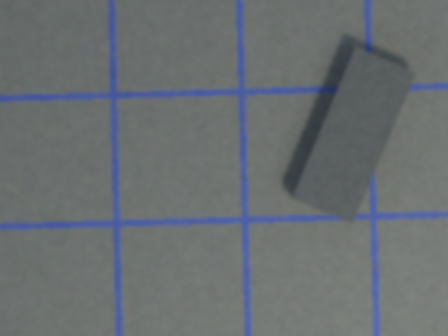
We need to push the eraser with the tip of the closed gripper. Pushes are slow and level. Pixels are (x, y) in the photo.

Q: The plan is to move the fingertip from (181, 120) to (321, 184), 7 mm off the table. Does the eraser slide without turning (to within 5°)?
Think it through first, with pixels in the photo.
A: In the photo, it goes mostly right.
The center of mass is at (353, 136).
The push's line passes below the center of mass.
Pushing right, below the center of mass, turns it counterclockwise.
Answer: No.
